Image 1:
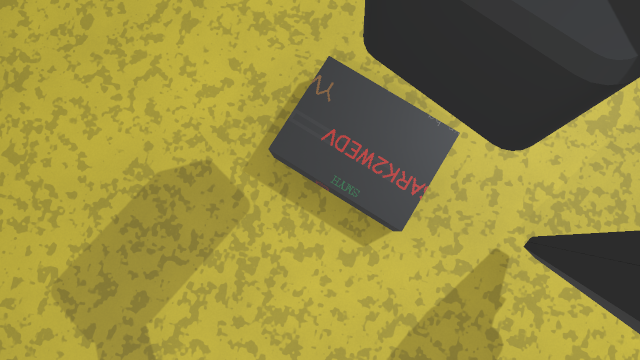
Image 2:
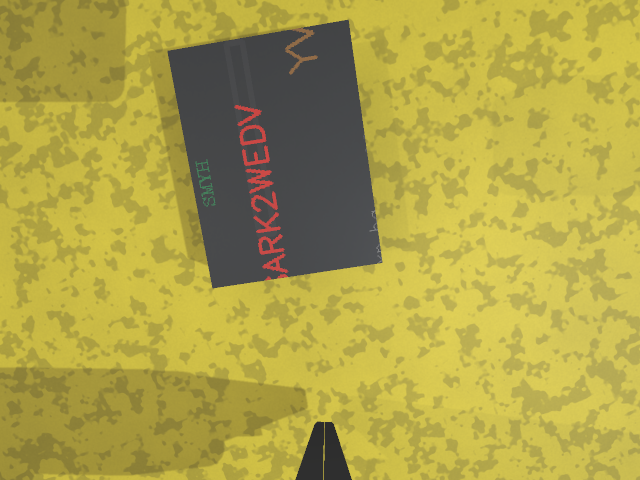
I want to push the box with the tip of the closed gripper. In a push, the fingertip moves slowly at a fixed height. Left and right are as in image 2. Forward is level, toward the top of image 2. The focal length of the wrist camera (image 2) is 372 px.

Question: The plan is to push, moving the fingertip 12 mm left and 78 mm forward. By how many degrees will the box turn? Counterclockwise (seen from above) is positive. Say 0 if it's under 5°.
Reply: 0
